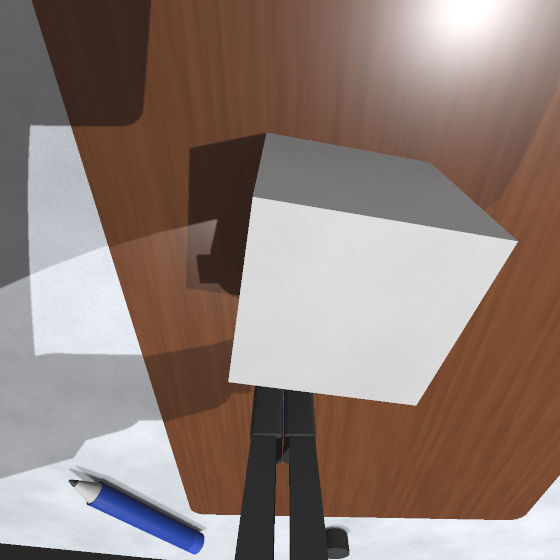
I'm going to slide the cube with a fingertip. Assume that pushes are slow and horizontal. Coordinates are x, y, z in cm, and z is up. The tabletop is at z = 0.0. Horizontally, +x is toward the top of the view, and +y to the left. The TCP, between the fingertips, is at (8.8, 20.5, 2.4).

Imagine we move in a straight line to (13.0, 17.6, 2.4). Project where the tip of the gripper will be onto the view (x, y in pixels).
(379, 304)

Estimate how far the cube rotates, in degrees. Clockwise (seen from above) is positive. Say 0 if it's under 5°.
-24

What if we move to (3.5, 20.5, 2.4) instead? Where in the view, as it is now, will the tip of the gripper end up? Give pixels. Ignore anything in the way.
(282, 469)

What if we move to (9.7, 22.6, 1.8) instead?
(226, 361)

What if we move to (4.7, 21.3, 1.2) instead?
(264, 429)

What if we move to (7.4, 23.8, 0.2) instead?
(209, 372)

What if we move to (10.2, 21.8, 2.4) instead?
(246, 366)

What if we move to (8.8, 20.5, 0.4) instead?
(284, 353)
